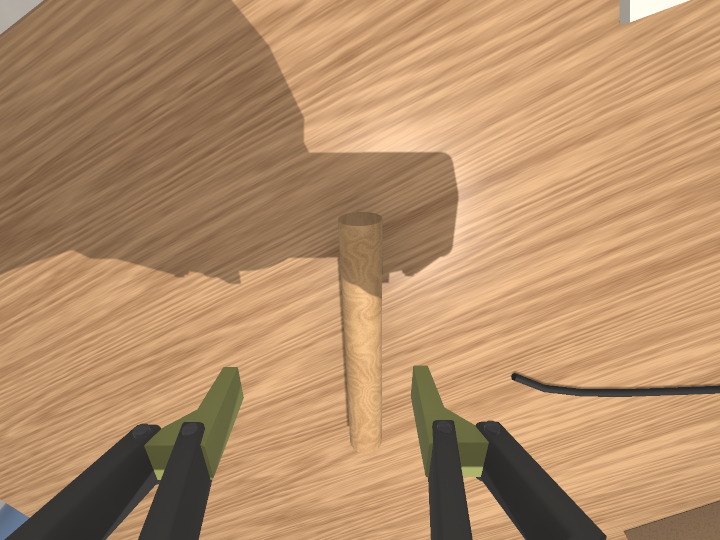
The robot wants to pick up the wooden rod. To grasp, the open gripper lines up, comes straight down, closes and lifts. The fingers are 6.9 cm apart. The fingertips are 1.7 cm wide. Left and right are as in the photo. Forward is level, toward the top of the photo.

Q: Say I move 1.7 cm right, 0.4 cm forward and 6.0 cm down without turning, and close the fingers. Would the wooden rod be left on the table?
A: No.
